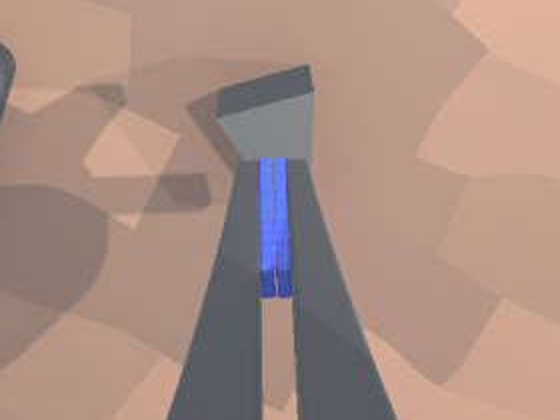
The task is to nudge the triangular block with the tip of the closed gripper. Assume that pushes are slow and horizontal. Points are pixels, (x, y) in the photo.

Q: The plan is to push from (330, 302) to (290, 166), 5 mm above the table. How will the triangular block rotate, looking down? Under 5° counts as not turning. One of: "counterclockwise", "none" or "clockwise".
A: none
